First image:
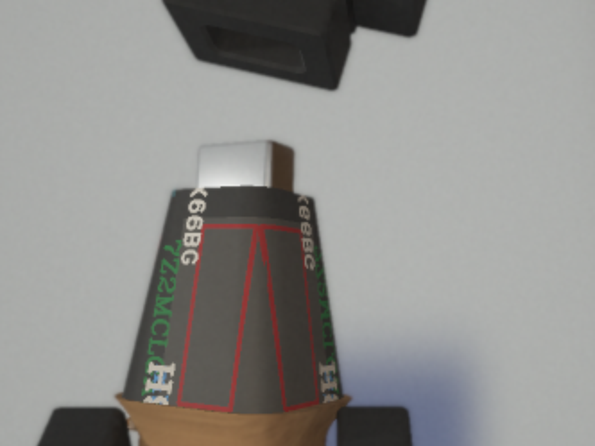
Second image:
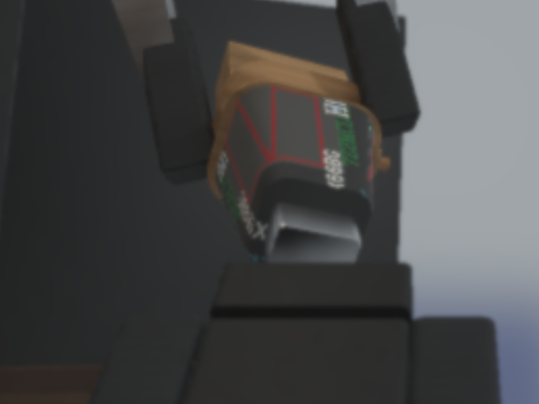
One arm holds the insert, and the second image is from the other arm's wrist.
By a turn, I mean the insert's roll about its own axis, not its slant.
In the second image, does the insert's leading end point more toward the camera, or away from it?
Toward
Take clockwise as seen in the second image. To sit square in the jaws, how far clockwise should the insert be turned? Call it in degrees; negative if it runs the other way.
-27
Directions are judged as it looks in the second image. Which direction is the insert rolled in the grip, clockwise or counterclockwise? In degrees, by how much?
Clockwise, 27°
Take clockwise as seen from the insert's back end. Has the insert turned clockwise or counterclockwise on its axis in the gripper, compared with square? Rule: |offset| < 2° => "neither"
Counterclockwise
